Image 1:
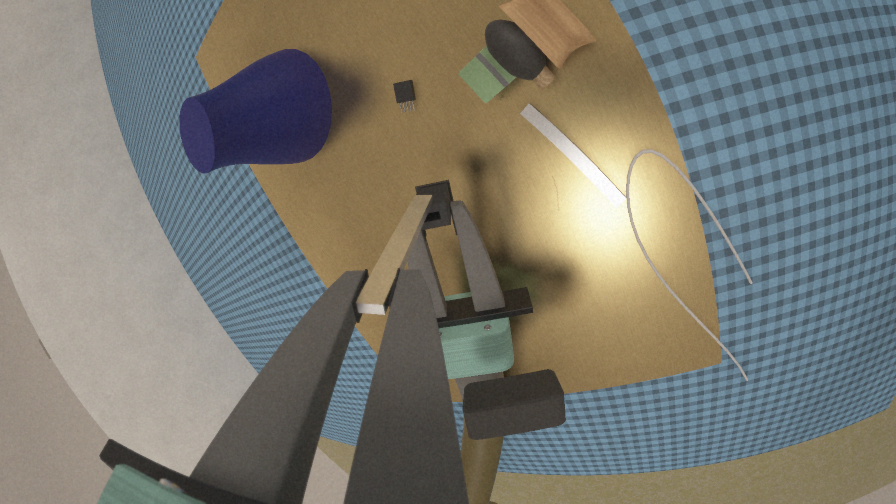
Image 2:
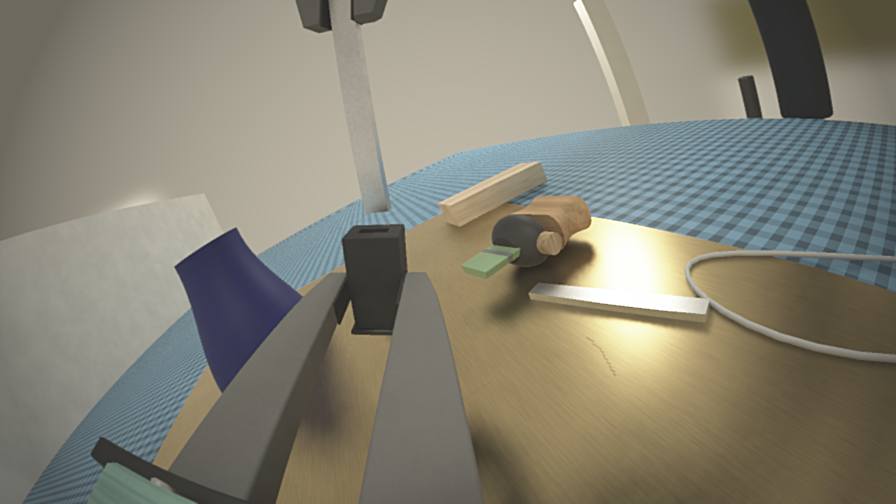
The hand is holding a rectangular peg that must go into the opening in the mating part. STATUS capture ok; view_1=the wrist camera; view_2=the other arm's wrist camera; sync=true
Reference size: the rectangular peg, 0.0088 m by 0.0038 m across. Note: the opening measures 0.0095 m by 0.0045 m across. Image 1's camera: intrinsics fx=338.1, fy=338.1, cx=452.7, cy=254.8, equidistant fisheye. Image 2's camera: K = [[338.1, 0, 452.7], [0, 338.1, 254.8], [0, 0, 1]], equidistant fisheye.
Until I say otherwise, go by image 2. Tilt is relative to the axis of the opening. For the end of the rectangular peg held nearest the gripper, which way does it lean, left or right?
left

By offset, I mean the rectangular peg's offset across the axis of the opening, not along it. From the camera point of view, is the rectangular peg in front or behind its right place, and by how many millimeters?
Behind, 12 mm

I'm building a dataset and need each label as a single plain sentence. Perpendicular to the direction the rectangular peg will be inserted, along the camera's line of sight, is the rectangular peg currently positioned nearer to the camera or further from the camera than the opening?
It is positioned further from the camera.

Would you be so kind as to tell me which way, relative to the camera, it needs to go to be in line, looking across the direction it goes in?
Toward the camera

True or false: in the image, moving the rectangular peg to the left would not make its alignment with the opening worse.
True

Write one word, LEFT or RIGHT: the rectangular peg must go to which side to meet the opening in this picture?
LEFT

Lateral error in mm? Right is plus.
2 mm
